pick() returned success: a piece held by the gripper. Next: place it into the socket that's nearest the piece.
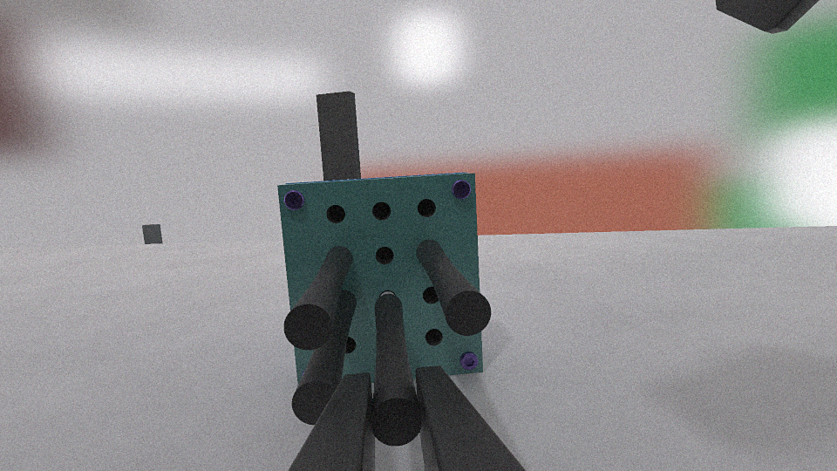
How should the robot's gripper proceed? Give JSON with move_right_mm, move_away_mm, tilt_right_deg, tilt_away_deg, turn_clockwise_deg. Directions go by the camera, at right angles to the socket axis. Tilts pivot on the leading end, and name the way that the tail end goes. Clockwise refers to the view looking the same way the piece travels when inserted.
{"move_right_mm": 0.0, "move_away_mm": 0.0, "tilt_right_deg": 0, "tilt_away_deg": 0, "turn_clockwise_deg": 0}
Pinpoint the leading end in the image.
(387, 299)
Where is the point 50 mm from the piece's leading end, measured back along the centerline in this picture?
(391, 357)
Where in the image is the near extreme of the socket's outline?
(387, 290)
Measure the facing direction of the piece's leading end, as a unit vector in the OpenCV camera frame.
[-0.08, -0.13, 0.99]
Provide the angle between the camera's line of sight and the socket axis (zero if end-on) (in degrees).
16.7°
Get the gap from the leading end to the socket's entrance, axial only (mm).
0.6 mm
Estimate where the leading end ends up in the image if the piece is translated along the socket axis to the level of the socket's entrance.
(387, 299)
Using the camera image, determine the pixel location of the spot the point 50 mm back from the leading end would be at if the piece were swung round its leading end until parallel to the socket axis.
(391, 357)
